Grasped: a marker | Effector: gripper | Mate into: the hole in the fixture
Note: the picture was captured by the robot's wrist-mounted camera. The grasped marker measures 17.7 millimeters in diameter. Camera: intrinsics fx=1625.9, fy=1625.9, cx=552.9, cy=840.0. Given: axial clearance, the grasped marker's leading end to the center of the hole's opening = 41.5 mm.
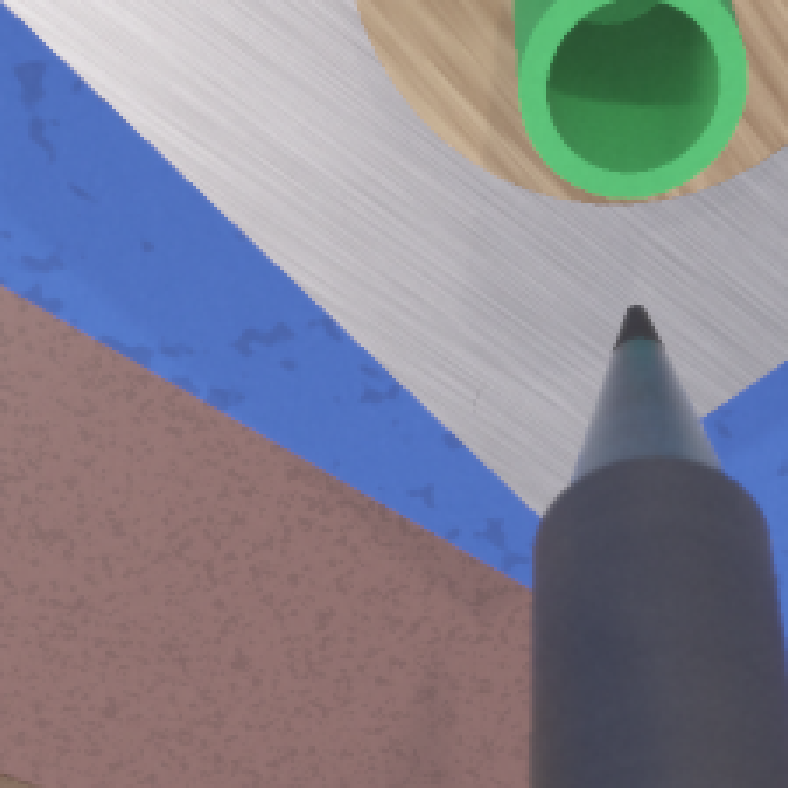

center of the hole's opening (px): (633, 88)
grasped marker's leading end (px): (636, 313)
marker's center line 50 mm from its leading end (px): (661, 708)
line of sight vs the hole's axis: 25°
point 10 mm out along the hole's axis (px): (640, 133)
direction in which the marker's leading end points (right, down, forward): [0.00, -0.75, 0.66]
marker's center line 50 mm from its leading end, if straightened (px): (692, 713)
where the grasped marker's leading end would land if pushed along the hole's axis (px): (606, 98)
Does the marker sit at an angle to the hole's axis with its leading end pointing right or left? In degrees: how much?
right, 2°
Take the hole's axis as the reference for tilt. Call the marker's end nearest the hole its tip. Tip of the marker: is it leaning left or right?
Right.
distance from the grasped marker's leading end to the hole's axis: 0.30 cm
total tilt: 2°
